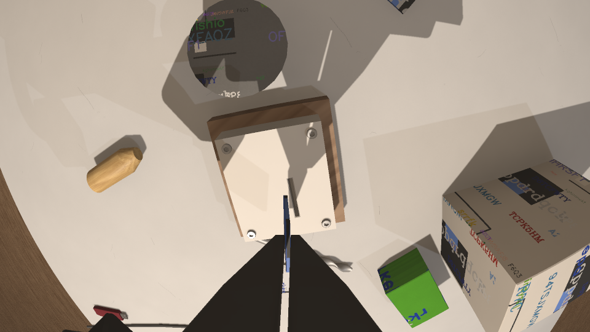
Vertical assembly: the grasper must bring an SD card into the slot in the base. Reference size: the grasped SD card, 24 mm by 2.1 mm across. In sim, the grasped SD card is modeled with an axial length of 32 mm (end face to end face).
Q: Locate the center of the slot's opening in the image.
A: (293, 198)
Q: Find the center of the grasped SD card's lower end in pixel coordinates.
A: (285, 216)
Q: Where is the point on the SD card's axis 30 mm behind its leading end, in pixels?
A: (287, 247)
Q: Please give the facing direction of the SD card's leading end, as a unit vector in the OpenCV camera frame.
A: [-0.06, -0.26, 0.96]
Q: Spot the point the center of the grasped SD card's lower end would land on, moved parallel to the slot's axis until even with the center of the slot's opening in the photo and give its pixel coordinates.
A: (286, 203)
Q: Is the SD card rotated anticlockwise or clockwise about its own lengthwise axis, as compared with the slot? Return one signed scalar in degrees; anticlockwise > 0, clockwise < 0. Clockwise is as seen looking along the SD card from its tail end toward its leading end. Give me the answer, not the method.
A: -10
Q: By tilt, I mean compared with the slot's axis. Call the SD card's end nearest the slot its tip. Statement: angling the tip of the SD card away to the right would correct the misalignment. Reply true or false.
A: true
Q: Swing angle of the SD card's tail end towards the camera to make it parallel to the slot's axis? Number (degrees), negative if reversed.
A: -7
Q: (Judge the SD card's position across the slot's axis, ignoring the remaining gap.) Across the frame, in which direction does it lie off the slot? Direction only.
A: left
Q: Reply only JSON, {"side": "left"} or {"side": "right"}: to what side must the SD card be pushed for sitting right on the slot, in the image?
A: {"side": "right"}
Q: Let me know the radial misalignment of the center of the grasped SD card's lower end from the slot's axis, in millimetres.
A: 5 mm
